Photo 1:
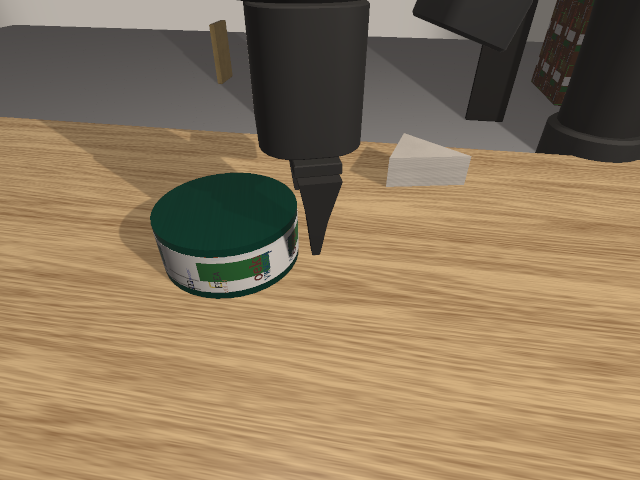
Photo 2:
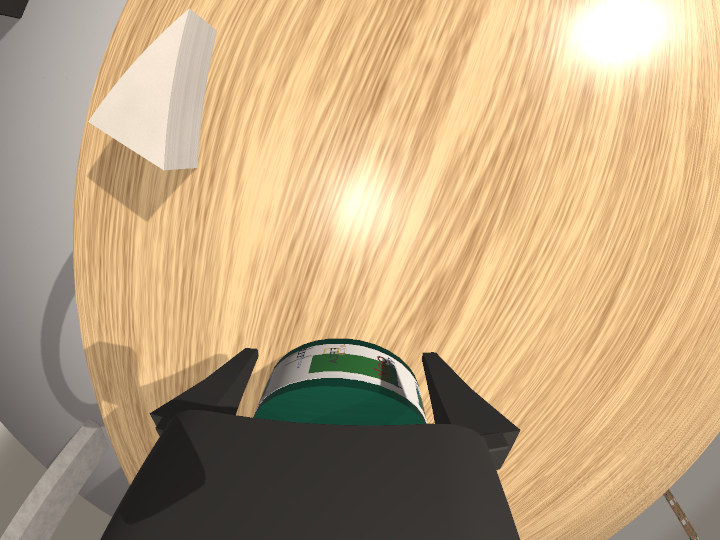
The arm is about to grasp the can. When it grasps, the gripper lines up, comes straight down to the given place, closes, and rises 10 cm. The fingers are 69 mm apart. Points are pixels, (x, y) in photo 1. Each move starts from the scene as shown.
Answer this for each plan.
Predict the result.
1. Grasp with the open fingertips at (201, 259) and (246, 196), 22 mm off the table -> A finger hits the can on the way in.
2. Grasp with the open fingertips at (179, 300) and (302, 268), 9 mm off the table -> It slips out as the fingers close.
